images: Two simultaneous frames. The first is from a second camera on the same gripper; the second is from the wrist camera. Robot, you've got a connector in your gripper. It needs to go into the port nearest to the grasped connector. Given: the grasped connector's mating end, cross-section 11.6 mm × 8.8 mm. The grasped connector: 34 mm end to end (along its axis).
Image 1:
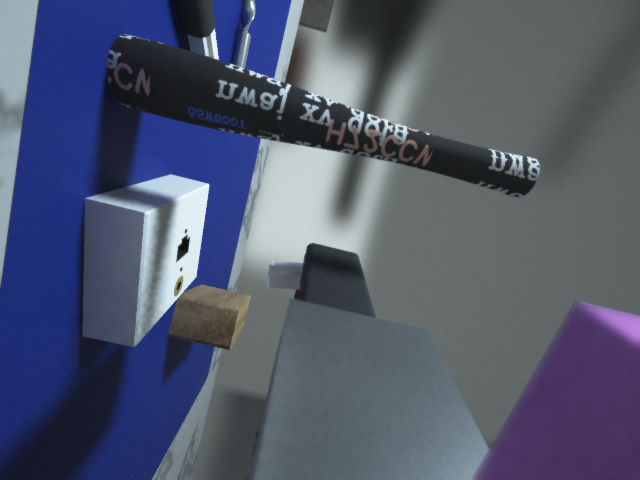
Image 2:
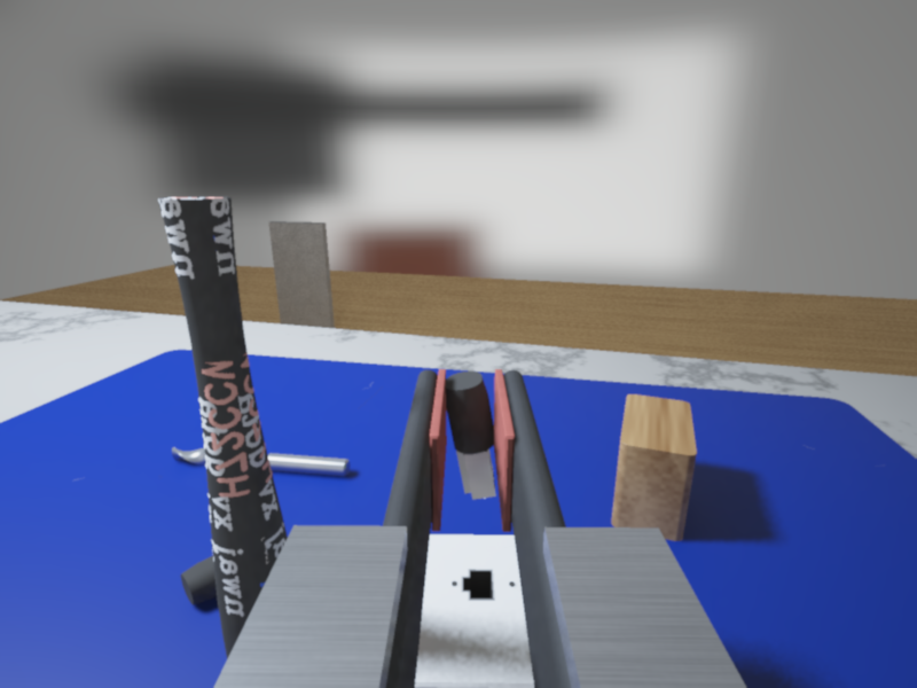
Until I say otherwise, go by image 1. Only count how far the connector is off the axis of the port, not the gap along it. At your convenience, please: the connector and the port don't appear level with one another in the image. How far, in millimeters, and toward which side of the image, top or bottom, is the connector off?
Toward the bottom, 2.1 mm
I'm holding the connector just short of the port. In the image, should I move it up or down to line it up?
up
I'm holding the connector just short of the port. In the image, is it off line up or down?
down
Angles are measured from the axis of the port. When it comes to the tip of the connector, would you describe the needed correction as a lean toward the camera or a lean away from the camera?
Toward
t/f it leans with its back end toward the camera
true
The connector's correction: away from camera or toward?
Away from the camera.
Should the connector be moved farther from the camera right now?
Yes
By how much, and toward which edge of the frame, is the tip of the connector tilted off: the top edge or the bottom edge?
9° toward the bottom edge
